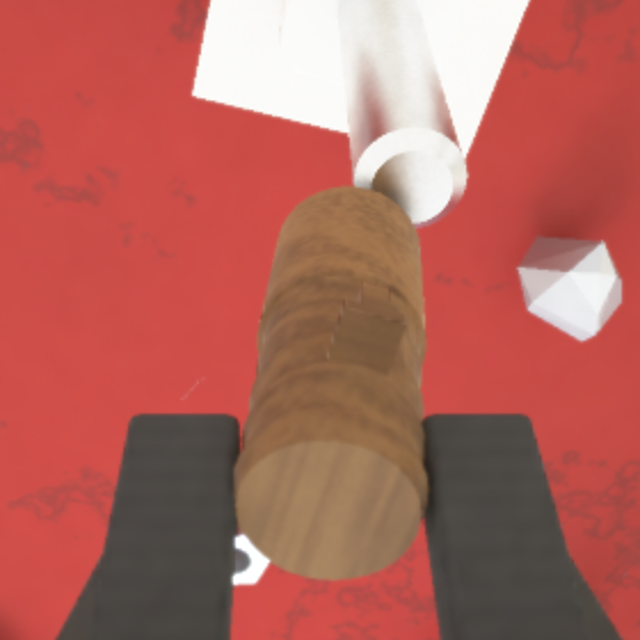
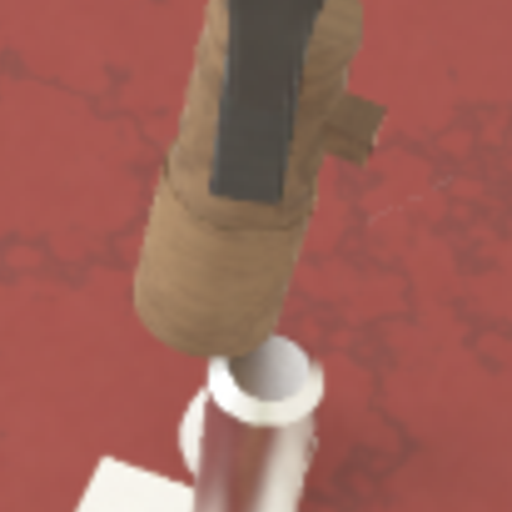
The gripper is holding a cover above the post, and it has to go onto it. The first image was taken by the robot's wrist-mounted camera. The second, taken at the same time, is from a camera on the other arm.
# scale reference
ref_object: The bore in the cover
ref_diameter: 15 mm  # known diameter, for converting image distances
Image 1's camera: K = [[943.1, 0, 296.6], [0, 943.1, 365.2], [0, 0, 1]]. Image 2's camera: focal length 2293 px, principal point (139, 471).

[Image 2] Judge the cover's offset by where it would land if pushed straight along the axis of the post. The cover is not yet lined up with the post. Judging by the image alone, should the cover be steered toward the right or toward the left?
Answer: Toward the right
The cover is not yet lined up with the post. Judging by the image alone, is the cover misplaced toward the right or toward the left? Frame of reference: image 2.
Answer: Toward the left
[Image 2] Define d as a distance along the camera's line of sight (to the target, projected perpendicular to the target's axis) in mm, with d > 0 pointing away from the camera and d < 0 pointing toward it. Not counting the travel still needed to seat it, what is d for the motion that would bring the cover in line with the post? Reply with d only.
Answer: -7
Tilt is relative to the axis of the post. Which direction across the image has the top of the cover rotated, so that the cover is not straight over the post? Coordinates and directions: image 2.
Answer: Right
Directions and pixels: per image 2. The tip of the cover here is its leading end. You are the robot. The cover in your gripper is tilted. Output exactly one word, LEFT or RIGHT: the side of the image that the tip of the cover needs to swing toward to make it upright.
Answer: RIGHT
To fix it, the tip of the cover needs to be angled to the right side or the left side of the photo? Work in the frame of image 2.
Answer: It needs to be angled to the right side.
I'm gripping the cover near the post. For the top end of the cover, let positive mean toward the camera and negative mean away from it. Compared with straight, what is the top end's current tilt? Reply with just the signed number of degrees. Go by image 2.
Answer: -4.8
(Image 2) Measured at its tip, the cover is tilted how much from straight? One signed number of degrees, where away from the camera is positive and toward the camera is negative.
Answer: -4.8°
